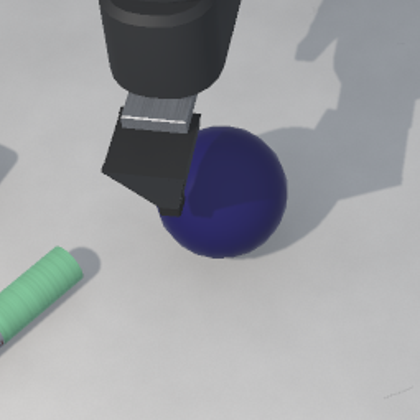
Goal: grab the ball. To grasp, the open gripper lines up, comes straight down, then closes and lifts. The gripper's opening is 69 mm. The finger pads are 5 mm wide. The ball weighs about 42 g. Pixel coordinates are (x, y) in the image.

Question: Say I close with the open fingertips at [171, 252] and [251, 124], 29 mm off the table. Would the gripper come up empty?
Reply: No.
